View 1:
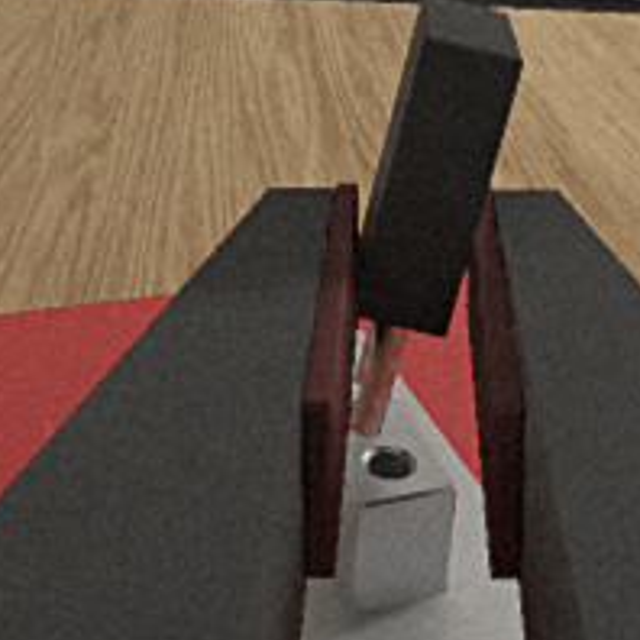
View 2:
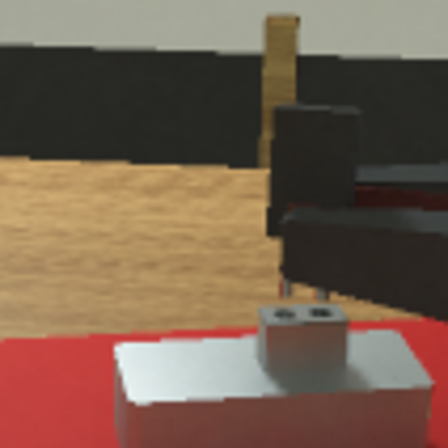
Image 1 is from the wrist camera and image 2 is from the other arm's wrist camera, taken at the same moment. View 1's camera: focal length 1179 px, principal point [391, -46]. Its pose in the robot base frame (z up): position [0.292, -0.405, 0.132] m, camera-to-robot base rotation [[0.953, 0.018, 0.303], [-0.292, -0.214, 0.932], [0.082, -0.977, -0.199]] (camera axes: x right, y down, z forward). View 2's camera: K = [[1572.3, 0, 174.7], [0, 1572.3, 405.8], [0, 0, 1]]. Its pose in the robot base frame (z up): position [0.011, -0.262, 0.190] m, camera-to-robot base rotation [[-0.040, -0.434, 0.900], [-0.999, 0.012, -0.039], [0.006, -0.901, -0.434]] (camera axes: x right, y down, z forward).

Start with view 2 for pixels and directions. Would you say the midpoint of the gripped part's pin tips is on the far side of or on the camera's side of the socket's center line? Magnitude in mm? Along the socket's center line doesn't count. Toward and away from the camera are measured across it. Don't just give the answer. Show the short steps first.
View 2: tip at [304, 298], socket at [303, 313]
View 1: tip at [367, 404], socket at [374, 438]
Let g be the gap along the axis, d the offset away from view 2's camera, and s the offset to the right in view 2
s ≈ 0.1 mm
In view 2 it looks 3.2 mm out along the axis: 0.93 g + 0.38 d = 3.2
In view 1 it looks -1.0 mm across the axis (right is positive): 0.98 d + 0.2 s = -1.0
Solving: g = 3.9 mm, d = -1.0 mm
So: 1.0 mm to the camera's side

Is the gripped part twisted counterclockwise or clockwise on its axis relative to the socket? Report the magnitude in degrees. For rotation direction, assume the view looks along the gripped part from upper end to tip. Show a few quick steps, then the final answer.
Across its tip, its midline runs from [279, 295] to [329, 301]
Matched to the socket, that would run from [279, 298] to [329, 298]
So it's rolled about 24° clockwise
So: 24° clockwise

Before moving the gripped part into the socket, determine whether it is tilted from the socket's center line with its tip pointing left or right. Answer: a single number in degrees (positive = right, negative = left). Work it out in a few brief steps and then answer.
Tip at [304, 298]
30 mm back along its center line: [314, 159]
If it were straight, that would be at [310, 164]
The difference has a component of 3.7 px right
At about 4.79 px/mm, that's 3.7 / 4.79 = 0.8 mm
Its upper end leans asin(0.8 / 30) = 2° that way, so its tip points left
So: -2

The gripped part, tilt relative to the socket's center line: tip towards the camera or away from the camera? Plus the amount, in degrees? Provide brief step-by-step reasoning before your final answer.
If it were straight, the gripped part would be seen about 68° from end-on
It's seen about 78° from end-on
Its upper end leans 78 - 68 = 10° away from the camera, so its tip points towards the camera
So: 10° towards

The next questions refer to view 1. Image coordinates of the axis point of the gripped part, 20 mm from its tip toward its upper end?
[416, 223]

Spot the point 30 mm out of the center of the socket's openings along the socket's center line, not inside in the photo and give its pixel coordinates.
[398, 159]

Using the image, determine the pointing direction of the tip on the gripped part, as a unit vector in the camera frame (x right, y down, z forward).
[-0.24, 0.95, 0.19]

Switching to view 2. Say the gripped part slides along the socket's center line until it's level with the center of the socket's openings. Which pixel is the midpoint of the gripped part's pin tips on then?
[303, 315]

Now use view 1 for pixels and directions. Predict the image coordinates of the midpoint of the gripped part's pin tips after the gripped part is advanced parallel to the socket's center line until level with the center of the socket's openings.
[364, 439]
